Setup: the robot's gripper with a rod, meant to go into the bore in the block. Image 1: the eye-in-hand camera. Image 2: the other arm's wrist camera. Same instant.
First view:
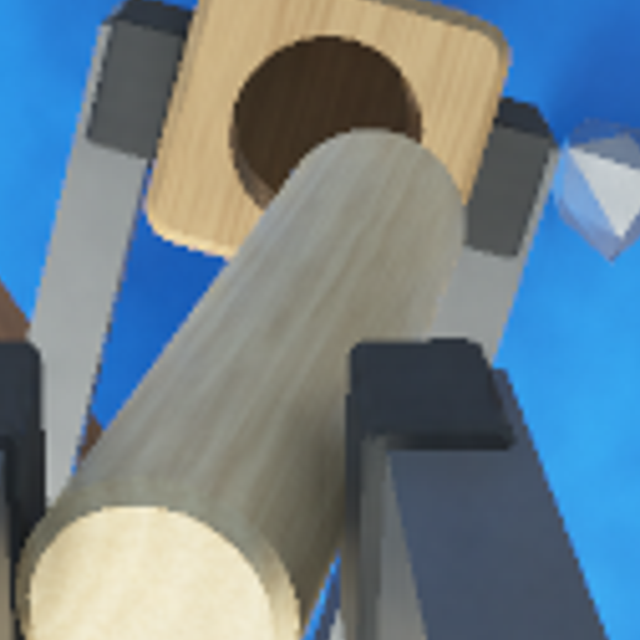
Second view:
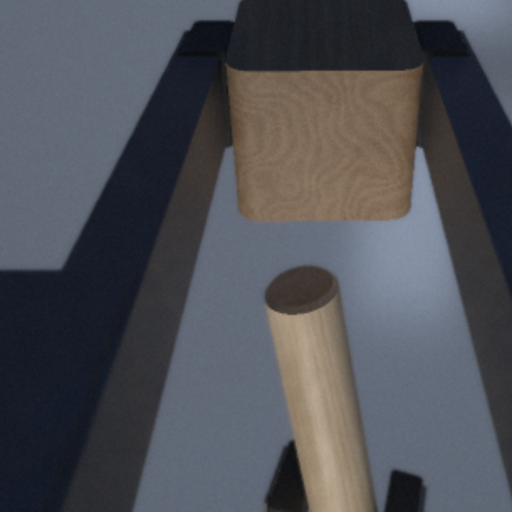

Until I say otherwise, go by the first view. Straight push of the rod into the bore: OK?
No. Tilt the rod's tail end 12° right and 9° up in the image, pivoting on its tip. Shift the rod 4 mm left and 5 mm up in the image. Then guide it straight in.

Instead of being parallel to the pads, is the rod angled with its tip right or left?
Right
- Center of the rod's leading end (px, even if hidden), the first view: [374, 219]
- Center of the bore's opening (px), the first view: [325, 136]
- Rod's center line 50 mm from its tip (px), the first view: [260, 422]
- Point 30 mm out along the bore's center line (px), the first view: [332, 167]
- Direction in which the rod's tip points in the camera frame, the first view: [0.24, -0.44, 0.87]
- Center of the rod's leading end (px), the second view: [300, 284]
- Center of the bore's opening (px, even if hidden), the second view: [323, 174]
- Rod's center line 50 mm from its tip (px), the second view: [333, 454]
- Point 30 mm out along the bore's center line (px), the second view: [323, 277]
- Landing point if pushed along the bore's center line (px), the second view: [298, 185]
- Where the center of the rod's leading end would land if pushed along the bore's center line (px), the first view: [362, 183]
